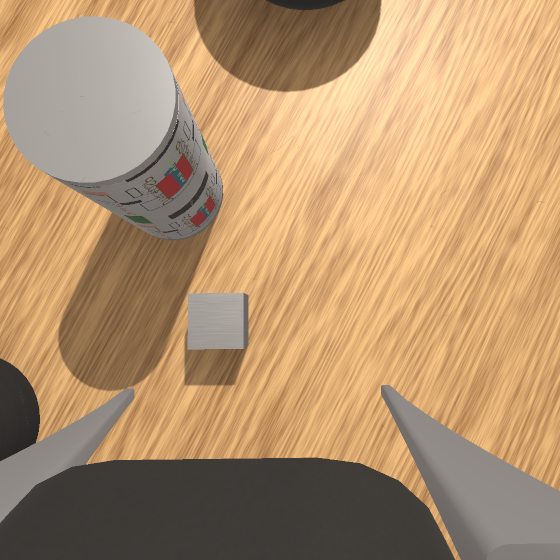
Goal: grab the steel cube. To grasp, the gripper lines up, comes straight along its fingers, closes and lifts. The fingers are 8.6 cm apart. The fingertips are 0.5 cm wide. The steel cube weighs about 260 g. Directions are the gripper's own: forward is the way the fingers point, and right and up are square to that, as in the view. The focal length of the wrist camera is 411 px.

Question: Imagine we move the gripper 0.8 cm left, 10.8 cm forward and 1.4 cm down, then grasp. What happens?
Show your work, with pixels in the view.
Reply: Open fingertips: [186, 336] and [326, 334]
Their height above the table: 1.8 cm
Way in: clear.
The fingers overlap it by 1.6 cm from their tips.
They meet a corner or a slope.
That's too steep for friction to hold.
Answer: It slips out as the fingers close.
